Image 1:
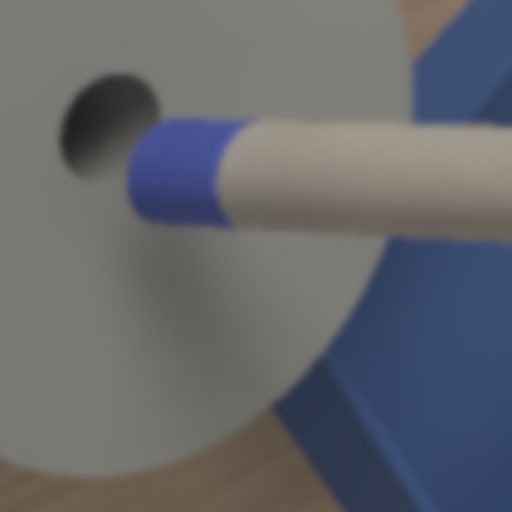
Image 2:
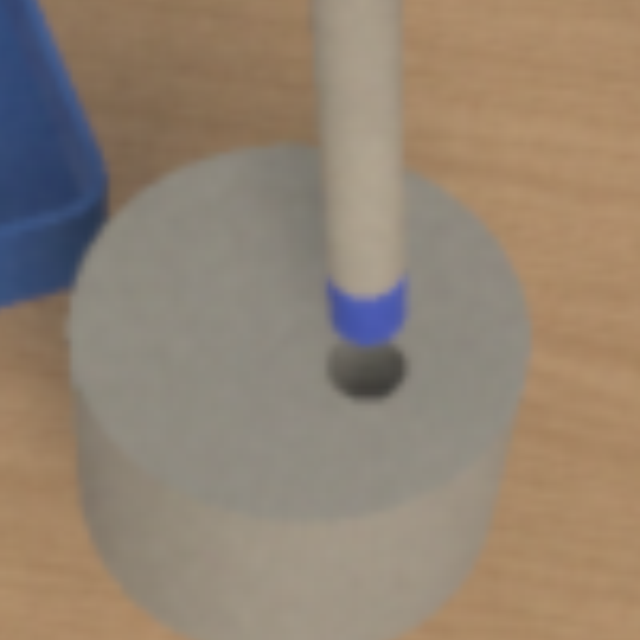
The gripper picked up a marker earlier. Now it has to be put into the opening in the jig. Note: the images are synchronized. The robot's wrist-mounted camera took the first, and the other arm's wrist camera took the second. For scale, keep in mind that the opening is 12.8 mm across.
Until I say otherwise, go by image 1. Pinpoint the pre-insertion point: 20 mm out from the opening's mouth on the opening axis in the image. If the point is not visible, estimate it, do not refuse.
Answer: [239, 140]
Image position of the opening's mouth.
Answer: [112, 128]
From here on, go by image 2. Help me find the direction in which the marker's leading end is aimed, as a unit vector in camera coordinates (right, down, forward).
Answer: [0.10, 0.53, 0.84]
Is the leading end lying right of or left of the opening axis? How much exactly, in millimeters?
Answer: 1 mm left
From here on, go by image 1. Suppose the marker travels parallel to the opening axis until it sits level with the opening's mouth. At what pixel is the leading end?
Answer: [121, 166]
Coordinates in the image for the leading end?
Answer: [162, 171]
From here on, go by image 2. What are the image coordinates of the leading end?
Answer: [367, 317]
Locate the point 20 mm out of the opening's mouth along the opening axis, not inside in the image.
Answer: [375, 291]
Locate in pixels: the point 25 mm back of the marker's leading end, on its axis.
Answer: [364, 218]
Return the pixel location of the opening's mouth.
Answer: [365, 367]
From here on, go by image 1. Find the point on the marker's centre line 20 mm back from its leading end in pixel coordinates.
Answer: [305, 176]
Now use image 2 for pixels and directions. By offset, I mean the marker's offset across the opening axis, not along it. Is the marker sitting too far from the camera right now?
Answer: Yes
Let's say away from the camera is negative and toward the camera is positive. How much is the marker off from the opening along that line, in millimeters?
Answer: -5 mm
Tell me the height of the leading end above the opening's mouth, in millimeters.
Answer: 7
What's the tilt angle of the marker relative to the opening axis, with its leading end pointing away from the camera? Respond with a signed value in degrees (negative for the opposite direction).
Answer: 1
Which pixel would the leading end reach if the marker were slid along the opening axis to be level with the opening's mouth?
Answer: [364, 341]
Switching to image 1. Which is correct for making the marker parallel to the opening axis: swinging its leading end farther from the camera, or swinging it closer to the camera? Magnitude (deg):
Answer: 5° farther
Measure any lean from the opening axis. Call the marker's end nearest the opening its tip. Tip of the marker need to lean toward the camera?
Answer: No
